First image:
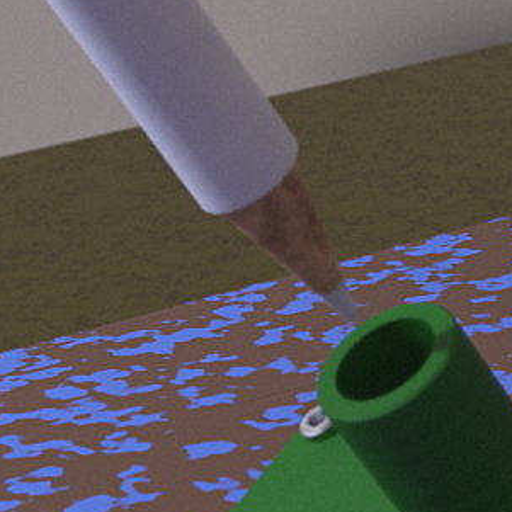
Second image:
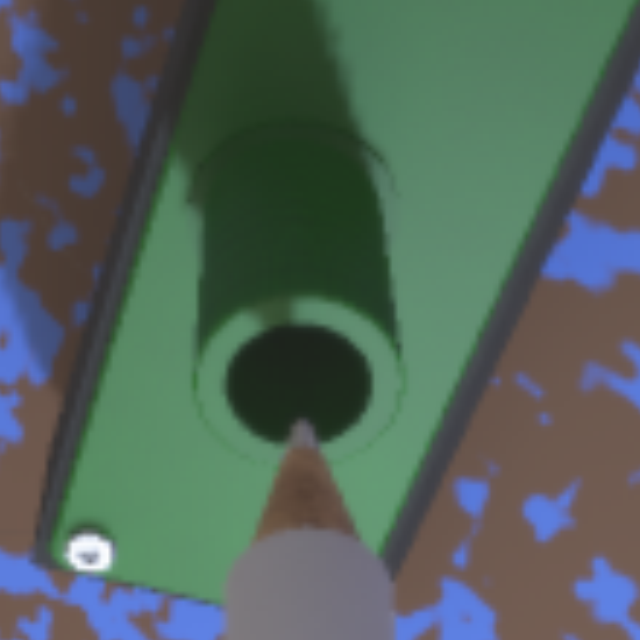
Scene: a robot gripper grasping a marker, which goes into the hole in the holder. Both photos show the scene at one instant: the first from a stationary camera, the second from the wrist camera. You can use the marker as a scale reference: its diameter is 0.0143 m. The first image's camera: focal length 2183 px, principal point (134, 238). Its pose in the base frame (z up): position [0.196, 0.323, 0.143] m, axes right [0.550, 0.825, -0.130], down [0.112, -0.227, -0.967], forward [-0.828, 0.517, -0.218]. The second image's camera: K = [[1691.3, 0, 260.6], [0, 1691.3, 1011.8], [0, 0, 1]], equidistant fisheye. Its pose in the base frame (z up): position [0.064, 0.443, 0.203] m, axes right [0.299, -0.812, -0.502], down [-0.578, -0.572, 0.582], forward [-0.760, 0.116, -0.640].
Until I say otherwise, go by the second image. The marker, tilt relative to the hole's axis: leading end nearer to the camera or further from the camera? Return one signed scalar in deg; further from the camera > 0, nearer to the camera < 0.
0
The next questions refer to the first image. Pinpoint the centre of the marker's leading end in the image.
(354, 318)
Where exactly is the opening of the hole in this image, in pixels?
(384, 358)
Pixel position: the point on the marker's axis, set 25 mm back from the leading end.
(253, 180)
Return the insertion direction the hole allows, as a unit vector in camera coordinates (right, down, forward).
[0.54, 0.70, 0.46]
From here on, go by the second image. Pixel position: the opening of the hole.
(298, 386)
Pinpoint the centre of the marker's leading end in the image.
(302, 427)
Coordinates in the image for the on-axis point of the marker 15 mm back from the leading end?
(305, 517)
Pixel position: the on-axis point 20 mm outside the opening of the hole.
(302, 499)
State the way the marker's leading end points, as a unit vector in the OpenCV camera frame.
[0.00, -0.80, 0.60]
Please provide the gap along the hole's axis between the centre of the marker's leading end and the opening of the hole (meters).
0.008 m
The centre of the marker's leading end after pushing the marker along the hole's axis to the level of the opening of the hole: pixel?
(300, 385)
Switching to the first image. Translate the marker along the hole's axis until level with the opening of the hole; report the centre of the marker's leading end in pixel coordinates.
(384, 359)
